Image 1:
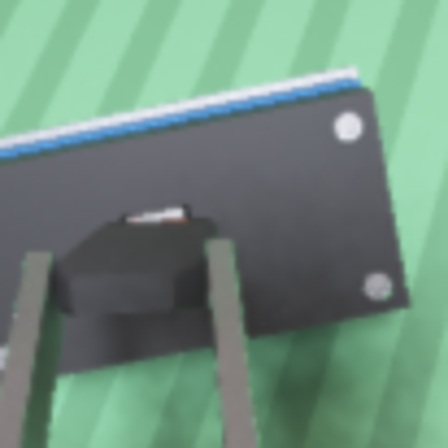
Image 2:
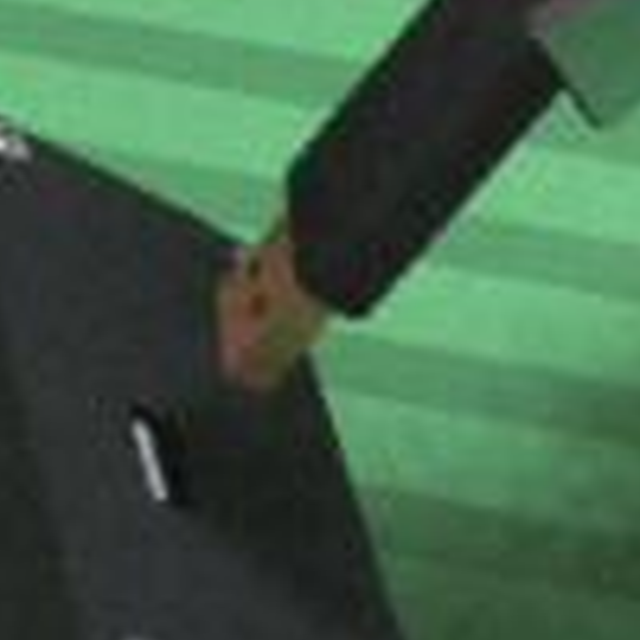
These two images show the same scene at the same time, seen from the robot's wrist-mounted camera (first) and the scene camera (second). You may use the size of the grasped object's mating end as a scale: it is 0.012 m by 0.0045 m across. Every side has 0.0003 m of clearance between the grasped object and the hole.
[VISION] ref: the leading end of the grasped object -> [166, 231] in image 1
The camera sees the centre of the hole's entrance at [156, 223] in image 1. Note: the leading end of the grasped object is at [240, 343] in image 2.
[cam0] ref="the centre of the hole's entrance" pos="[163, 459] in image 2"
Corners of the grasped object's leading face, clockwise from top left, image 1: [130, 219], [201, 216], [203, 243], [132, 246]
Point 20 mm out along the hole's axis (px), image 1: [147, 246]
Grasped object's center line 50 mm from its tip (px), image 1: [124, 290]
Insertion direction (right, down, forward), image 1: [-0.01, -0.18, 0.98]
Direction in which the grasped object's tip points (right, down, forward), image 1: [0.03, -0.12, 0.99]
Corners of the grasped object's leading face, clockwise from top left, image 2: [214, 290], [256, 312], [266, 398], [222, 375]
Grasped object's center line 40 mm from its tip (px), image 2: [518, 15]
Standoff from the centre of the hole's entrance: 12 mm
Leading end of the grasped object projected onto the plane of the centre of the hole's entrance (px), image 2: [154, 436]
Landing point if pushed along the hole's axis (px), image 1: [171, 218]
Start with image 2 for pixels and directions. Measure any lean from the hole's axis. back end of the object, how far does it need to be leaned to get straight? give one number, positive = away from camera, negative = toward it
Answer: +3°
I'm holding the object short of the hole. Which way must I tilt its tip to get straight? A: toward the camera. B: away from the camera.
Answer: A
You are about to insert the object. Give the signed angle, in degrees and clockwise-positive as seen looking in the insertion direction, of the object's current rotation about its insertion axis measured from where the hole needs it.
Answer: +8°
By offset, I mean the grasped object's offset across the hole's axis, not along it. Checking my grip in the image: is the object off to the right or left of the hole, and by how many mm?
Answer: Left, 2 mm
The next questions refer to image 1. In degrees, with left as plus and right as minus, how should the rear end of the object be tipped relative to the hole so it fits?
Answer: -2°
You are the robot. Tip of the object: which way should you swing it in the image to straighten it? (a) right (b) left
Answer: b
